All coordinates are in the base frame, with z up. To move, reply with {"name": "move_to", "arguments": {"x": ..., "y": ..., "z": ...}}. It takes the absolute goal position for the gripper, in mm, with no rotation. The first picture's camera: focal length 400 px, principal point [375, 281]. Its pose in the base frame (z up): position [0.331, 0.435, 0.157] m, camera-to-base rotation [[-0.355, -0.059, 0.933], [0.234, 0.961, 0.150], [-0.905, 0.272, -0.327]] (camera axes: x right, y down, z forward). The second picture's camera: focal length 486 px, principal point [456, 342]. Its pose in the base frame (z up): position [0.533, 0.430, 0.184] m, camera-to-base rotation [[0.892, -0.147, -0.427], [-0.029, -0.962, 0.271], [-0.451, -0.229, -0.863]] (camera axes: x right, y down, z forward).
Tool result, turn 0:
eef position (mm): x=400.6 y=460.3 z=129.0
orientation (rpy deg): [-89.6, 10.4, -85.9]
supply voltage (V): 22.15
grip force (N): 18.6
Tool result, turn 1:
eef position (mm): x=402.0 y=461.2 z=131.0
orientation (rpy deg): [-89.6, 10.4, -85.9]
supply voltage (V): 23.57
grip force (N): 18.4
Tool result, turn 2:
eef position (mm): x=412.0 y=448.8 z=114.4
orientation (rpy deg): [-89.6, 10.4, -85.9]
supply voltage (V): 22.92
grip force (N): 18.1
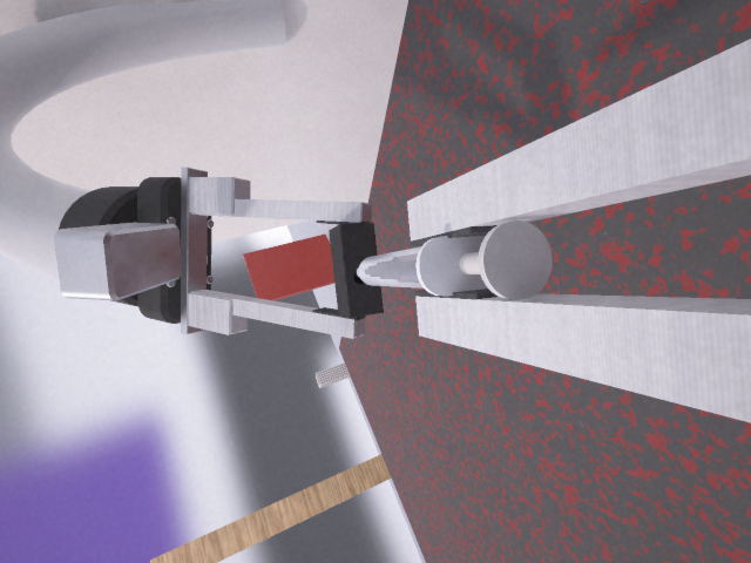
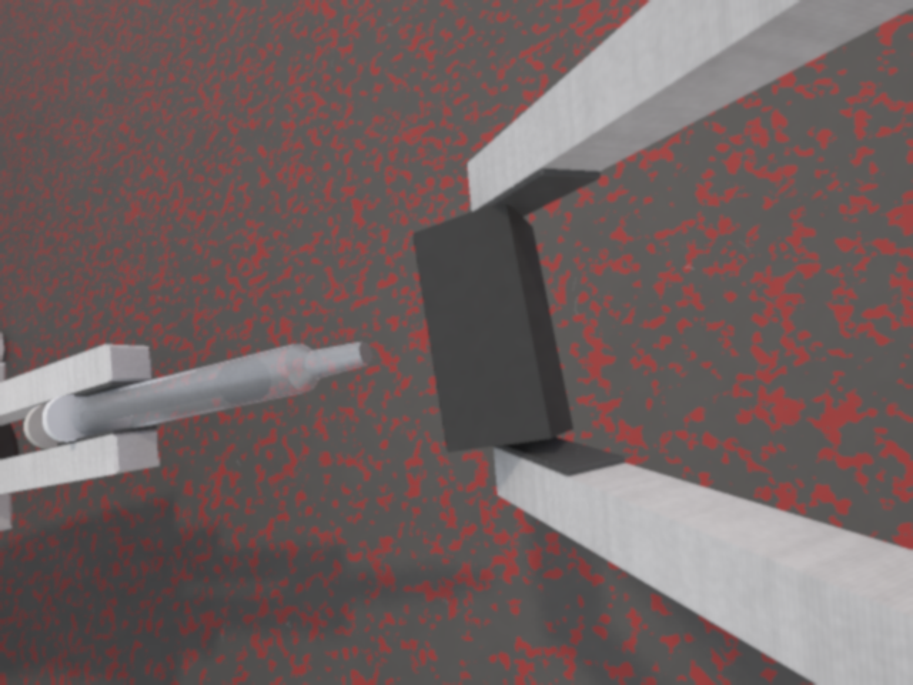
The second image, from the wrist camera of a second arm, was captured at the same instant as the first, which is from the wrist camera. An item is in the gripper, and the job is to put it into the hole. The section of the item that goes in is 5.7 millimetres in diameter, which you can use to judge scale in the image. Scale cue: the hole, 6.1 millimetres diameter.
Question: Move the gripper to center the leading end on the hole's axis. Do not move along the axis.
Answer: {"name": "move_to", "arguments": {"x": 411.8, "y": 451.6, "z": 110.8}}
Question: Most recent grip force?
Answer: 18.1 N
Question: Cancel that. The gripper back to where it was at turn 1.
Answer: {"name": "move_to", "arguments": {"x": 402.0, "y": 461.2, "z": 131.0}}
